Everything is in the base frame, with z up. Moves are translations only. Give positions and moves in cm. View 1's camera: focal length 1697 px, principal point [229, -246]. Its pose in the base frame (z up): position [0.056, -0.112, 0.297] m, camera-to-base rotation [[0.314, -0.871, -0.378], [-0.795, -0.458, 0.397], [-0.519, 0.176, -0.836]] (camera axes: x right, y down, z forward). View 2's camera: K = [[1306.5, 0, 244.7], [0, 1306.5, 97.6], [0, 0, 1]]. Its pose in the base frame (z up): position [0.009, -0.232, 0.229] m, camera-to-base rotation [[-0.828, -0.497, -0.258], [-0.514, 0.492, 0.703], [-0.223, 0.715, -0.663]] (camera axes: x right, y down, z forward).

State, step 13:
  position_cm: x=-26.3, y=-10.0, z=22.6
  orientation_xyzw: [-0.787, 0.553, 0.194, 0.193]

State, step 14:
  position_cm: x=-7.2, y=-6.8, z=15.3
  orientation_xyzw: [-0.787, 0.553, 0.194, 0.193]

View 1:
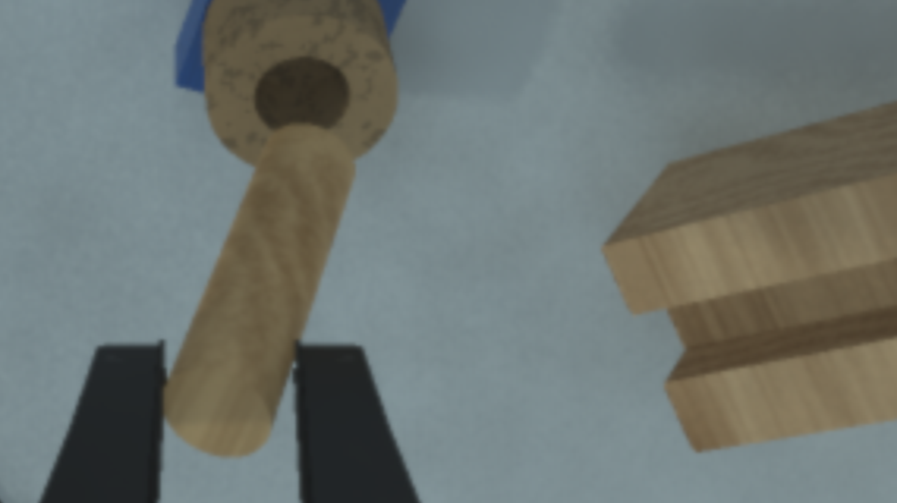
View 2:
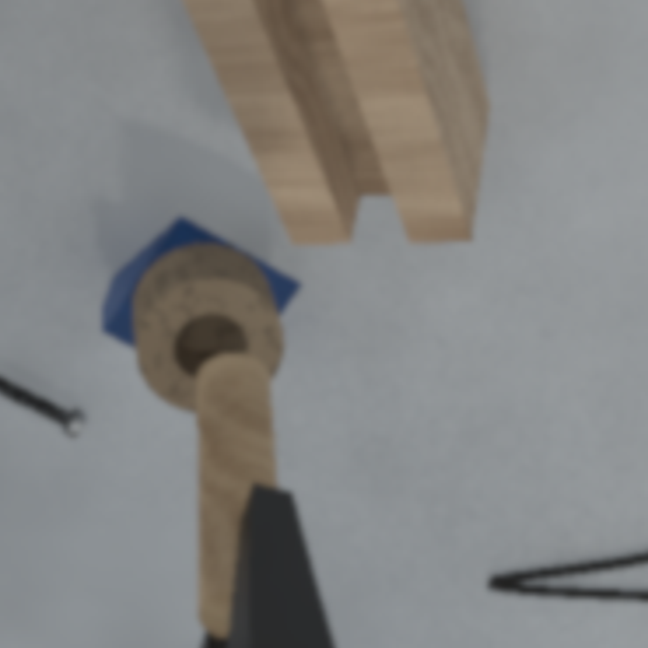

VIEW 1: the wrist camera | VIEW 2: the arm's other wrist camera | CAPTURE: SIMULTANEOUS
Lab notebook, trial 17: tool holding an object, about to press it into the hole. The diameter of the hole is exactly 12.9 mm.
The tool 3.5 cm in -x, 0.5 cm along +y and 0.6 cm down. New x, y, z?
x=-10.7, y=-6.3, z=14.7
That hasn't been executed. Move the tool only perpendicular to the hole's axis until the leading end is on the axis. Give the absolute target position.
x=-6.9, y=-6.7, z=15.4
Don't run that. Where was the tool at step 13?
x=-26.3, y=-10.0, z=22.6
